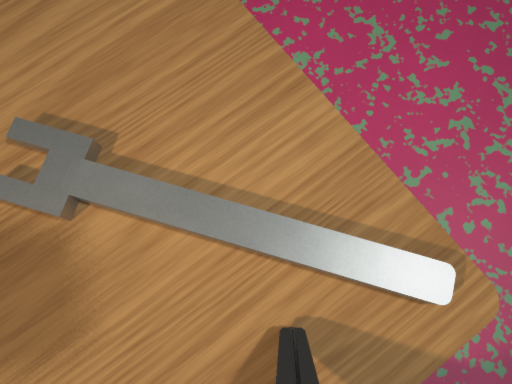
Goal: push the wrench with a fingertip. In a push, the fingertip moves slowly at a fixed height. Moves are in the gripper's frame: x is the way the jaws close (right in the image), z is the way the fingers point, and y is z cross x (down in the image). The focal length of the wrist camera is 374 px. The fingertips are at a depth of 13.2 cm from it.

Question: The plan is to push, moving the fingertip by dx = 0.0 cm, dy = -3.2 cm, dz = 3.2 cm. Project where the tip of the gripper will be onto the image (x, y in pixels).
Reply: [287, 205]

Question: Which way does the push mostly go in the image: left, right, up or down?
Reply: up

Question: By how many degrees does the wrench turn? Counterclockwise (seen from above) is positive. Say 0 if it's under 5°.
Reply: 14

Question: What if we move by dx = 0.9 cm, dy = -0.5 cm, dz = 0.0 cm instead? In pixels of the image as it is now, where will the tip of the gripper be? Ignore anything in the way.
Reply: [318, 321]

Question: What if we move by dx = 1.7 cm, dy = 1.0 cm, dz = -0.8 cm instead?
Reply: [340, 369]
